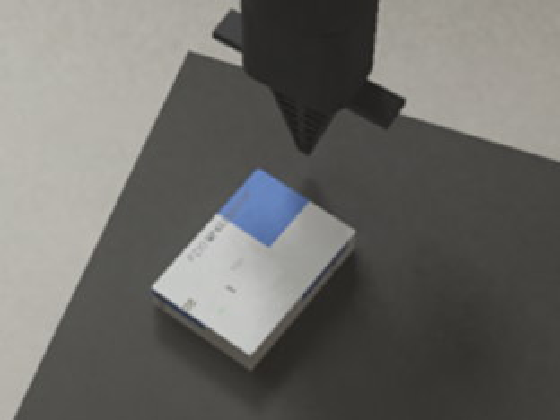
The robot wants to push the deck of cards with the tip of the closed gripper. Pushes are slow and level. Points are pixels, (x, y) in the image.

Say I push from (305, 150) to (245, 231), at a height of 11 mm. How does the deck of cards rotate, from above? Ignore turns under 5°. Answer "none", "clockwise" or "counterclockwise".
counterclockwise
